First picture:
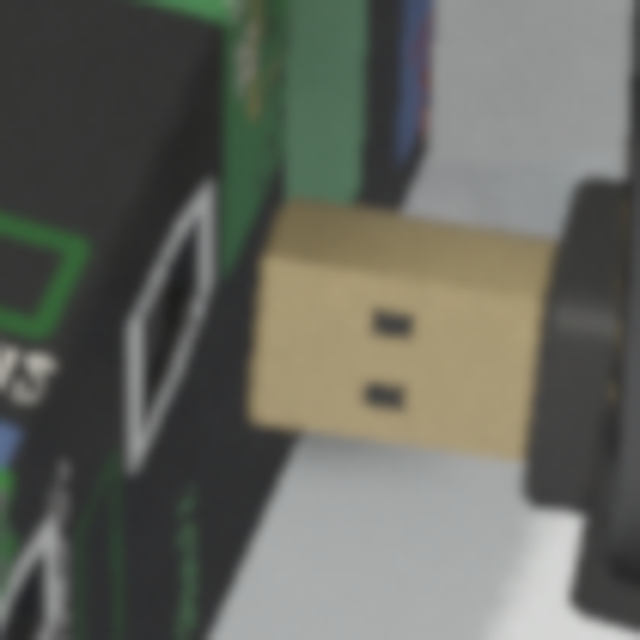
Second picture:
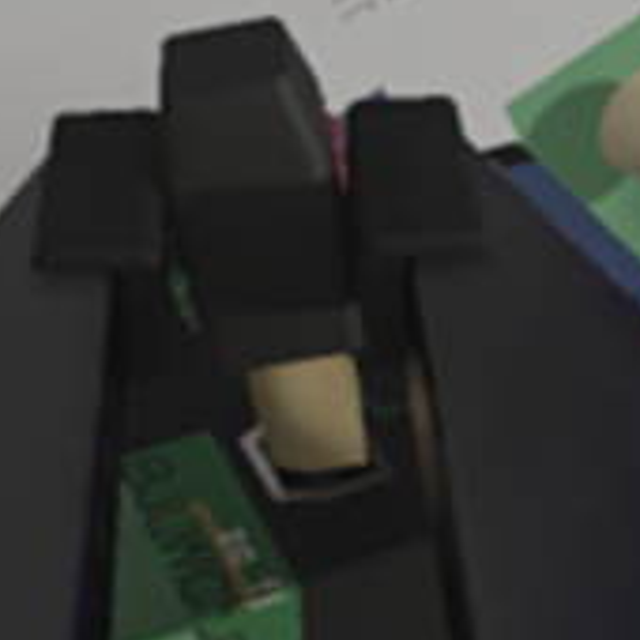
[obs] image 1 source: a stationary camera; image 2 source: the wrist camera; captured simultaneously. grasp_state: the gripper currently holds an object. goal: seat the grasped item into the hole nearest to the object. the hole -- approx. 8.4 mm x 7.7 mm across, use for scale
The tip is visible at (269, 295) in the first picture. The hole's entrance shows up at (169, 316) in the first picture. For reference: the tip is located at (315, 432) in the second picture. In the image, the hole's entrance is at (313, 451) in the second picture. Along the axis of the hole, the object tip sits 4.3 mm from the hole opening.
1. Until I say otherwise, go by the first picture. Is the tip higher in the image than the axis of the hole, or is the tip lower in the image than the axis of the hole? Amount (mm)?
Higher, 2 mm
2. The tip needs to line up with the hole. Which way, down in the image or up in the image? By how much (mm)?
Down, 2 mm
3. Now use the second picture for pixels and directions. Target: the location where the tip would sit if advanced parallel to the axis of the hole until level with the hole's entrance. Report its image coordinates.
(317, 474)
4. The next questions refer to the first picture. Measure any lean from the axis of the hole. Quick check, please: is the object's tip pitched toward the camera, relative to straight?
Yes
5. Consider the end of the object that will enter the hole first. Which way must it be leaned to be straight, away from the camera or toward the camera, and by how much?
Away from the camera, 6°
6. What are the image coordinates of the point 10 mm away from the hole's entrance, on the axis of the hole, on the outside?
(389, 382)
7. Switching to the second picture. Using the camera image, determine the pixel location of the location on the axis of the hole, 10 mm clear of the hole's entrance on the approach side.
(309, 350)
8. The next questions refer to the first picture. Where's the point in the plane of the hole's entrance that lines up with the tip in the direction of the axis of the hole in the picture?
(176, 267)
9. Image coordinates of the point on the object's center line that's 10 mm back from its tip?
(501, 331)
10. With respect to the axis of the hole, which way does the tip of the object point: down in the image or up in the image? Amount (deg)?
Down, 8°
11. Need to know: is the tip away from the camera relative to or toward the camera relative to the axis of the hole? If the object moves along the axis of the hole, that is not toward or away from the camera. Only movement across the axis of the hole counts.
Toward
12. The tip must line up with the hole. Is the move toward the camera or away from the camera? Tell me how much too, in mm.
Away, 2 mm
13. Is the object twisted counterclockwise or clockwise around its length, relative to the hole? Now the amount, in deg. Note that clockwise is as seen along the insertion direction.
Clockwise, 21°
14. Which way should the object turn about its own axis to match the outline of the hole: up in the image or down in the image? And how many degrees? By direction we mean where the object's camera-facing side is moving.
Down, 21°
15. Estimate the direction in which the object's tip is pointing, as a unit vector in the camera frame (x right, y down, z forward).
[-0.98, -0.16, 0.09]
